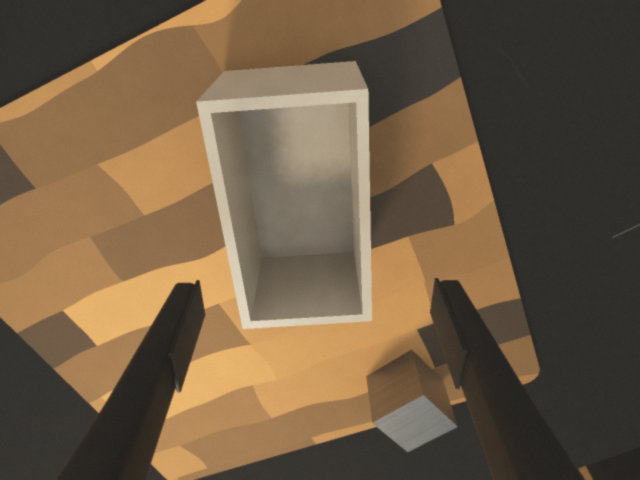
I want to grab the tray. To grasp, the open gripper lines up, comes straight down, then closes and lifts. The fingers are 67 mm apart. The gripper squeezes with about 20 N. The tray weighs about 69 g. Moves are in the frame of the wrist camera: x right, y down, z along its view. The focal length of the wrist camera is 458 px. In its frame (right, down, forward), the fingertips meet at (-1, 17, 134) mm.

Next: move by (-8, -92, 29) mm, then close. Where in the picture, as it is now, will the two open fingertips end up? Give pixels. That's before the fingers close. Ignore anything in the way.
(200, 29) and (388, 28)

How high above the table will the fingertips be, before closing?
28 mm

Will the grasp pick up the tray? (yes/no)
no

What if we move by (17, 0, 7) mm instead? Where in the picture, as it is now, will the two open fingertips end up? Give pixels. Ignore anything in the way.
(263, 294) and (481, 292)

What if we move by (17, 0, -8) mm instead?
(258, 301) and (502, 298)
